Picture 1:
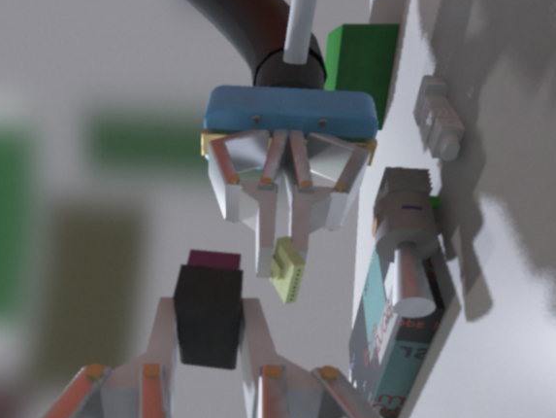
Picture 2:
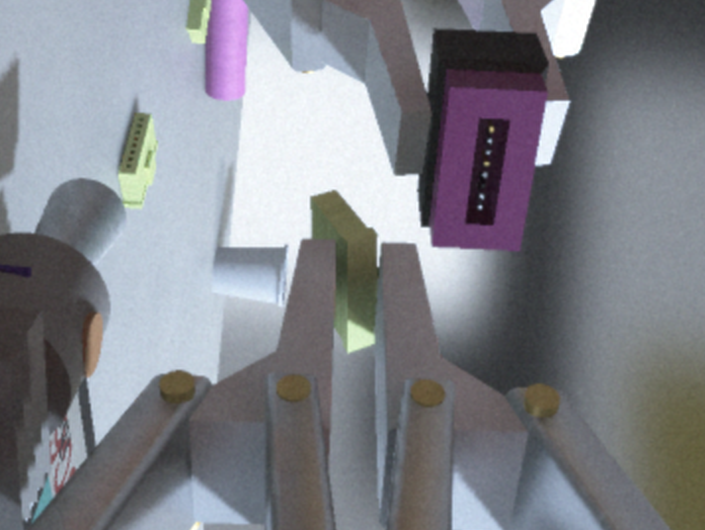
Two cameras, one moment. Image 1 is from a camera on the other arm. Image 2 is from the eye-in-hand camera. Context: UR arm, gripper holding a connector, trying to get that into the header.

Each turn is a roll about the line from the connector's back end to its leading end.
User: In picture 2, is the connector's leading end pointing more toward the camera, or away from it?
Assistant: Away

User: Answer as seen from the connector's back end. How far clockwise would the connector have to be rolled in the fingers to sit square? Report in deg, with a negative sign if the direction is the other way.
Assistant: +3

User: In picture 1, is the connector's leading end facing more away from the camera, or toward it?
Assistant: Toward

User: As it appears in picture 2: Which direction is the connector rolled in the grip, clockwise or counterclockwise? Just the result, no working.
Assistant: Counterclockwise

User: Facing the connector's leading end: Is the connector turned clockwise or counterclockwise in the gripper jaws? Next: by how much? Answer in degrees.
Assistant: 3° clockwise

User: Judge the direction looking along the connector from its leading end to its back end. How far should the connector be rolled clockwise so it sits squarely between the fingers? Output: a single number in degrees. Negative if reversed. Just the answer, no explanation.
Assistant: -3
